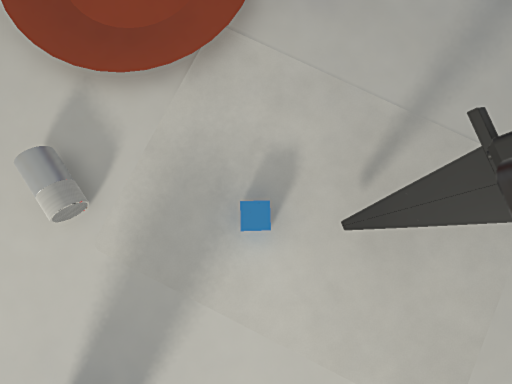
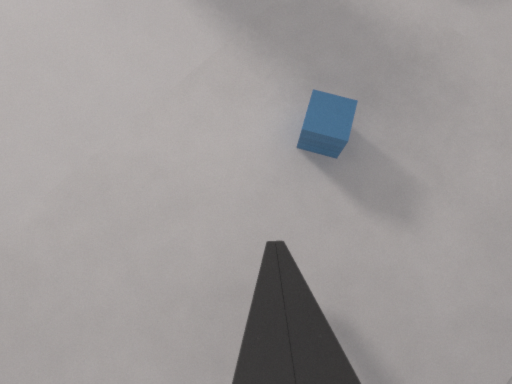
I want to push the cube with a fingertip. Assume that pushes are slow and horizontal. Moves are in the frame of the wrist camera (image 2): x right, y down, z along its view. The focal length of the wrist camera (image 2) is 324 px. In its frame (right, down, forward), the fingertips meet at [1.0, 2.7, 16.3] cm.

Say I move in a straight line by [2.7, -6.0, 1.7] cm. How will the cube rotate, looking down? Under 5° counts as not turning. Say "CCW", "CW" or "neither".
neither

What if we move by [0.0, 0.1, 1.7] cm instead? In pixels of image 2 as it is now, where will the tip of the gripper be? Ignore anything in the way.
[272, 242]

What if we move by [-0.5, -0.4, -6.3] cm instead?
[270, 266]

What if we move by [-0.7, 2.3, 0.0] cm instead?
[260, 292]
